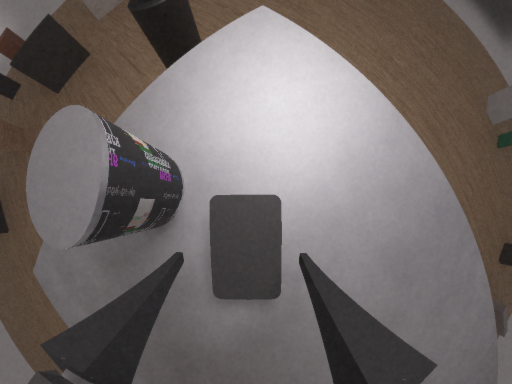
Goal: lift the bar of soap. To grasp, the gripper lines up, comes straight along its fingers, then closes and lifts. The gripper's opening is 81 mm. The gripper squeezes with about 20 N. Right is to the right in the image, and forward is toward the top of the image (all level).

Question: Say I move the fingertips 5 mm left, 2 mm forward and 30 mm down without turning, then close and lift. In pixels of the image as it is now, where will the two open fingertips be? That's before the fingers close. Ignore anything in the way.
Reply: (189, 244) and (285, 245)

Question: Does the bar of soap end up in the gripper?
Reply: Yes
